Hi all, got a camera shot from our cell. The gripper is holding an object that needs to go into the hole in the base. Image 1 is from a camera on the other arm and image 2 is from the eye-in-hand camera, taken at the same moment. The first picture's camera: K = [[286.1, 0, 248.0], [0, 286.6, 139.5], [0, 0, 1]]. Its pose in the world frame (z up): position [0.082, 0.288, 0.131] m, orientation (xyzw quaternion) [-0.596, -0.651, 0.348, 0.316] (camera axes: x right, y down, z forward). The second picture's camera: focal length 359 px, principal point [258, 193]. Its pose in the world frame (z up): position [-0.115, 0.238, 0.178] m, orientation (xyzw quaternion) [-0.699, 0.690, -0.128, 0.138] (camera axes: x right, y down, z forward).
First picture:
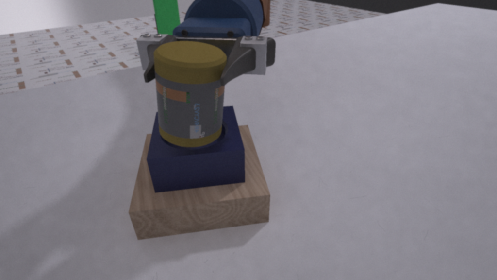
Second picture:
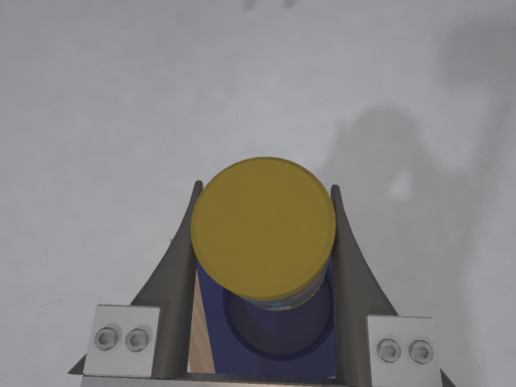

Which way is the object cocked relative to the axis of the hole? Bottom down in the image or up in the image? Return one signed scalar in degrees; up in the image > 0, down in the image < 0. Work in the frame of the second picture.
0
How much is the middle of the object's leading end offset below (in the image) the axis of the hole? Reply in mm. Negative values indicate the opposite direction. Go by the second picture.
-14.8
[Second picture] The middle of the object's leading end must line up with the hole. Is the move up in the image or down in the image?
down
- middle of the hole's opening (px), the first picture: [194, 130]
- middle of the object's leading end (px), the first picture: [190, 131]
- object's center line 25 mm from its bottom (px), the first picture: [191, 98]
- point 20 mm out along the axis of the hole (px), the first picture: [191, 106]
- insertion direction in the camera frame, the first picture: [0.00, 0.83, 0.56]
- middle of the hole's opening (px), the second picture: [280, 297]
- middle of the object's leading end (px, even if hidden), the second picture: [276, 259]
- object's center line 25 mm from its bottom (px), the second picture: [271, 245]
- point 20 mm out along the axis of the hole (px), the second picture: [283, 291]
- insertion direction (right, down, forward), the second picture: [0.01, 0.37, 0.93]
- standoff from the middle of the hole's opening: 8.5 mm
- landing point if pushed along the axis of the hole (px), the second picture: [276, 263]
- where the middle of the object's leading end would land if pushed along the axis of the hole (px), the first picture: [192, 141]
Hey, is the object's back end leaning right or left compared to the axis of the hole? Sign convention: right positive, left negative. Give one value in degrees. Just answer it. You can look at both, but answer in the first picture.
+7
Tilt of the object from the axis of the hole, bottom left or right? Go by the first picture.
left
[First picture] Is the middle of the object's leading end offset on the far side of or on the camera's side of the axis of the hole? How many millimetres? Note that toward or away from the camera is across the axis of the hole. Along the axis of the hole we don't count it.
14.6 mm to the camera's side
